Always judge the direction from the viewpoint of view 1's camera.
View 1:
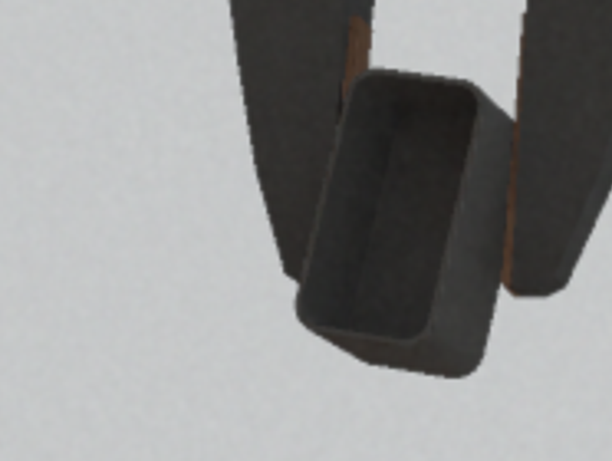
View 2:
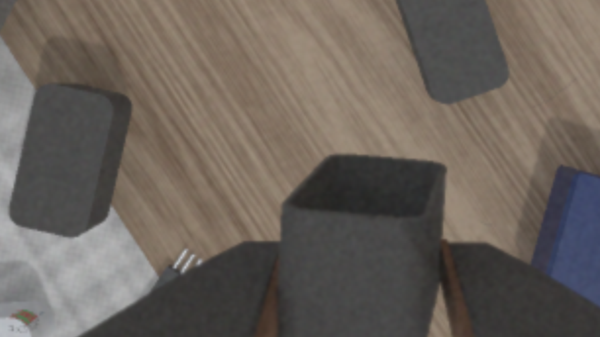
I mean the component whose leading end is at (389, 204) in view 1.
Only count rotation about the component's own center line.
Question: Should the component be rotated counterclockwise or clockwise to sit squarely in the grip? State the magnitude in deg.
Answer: counterclockwise, 9 degrees
